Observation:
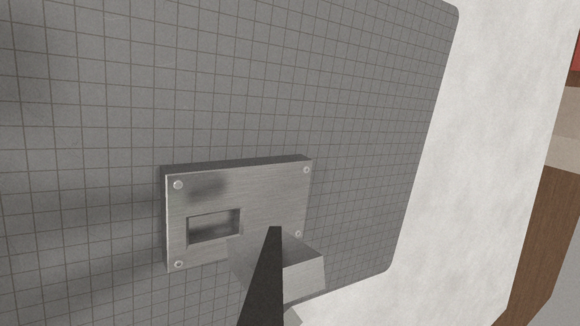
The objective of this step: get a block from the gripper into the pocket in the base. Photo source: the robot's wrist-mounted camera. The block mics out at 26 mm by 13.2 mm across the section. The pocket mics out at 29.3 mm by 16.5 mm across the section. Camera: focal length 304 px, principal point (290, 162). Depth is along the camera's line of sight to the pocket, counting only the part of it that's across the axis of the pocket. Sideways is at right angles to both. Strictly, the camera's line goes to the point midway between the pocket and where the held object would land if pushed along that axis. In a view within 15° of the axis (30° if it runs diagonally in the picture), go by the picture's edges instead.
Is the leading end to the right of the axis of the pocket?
yes
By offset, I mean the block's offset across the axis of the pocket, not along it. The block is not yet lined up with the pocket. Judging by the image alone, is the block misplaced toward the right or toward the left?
Toward the right
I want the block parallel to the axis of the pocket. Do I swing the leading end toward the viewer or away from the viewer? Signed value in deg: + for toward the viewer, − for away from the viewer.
15
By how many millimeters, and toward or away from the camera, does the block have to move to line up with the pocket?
2.7 mm away from the camera.
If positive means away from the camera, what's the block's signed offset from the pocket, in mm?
-2.7 mm
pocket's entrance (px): (216, 228)
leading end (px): (254, 245)
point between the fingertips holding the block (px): (275, 254)
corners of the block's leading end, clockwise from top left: (225, 239), (277, 226), (280, 251), (229, 266)
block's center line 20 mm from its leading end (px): (270, 261)
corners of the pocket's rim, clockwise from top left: (189, 219), (241, 210), (240, 235), (189, 246)
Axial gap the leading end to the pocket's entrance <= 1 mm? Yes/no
no
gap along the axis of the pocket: 33.4 mm
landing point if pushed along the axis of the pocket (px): (227, 214)
